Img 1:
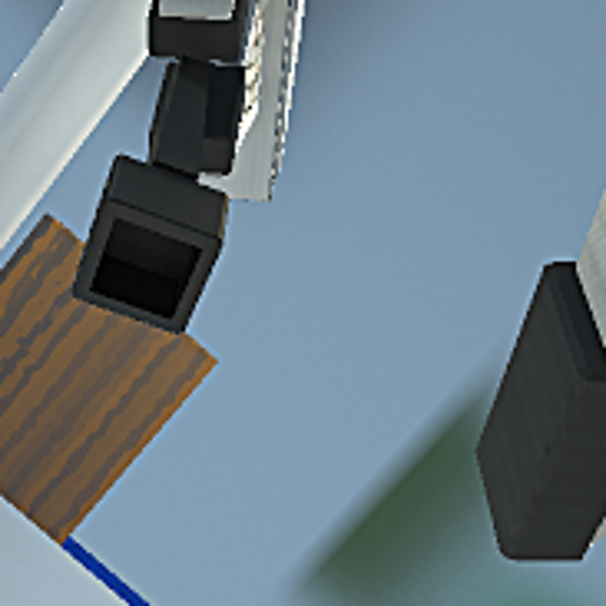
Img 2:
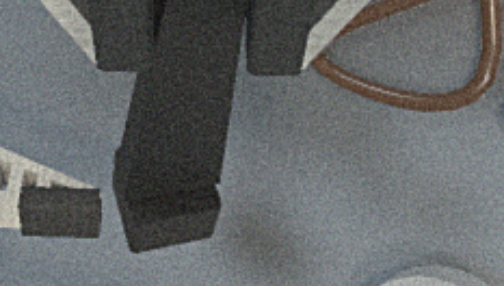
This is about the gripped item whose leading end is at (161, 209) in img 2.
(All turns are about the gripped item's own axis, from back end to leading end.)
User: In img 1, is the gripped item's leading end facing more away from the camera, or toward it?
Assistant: Toward

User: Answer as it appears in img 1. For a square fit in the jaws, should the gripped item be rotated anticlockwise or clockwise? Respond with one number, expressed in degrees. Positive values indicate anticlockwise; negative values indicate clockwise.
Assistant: +18

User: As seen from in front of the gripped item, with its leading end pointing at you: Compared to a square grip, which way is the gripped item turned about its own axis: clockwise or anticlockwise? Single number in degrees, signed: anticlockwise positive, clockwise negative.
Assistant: -18

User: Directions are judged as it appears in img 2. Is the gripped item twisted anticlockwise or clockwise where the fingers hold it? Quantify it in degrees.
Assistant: Anticlockwise, 18 deg

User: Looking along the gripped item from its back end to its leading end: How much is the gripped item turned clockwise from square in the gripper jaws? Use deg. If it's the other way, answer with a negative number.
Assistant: -18
